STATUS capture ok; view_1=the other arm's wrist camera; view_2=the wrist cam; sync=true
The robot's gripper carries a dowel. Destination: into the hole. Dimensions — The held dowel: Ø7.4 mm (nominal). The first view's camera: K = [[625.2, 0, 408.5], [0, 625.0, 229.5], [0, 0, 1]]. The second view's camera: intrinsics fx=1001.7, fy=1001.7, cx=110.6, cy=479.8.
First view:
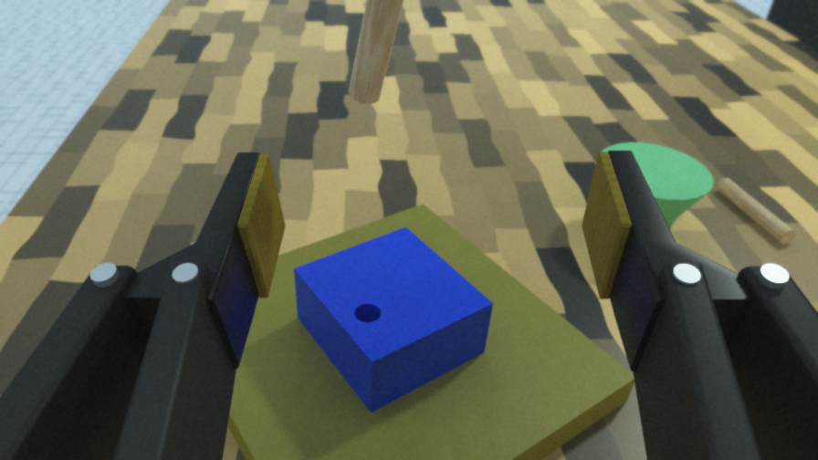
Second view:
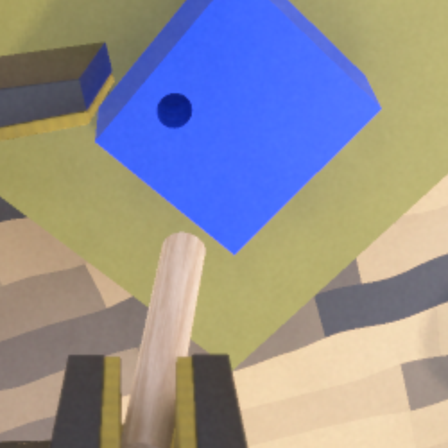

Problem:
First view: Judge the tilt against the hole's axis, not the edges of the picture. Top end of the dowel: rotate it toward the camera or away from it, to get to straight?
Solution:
Away

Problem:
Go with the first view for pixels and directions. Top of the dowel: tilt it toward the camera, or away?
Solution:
Away

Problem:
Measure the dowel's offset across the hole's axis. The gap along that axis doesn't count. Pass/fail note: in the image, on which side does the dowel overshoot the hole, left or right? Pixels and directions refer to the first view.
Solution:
Left

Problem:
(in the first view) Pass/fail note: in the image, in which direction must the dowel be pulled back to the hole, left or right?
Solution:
Right

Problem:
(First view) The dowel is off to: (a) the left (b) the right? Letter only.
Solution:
a

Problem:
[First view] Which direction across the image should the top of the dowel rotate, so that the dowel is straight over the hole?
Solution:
Left
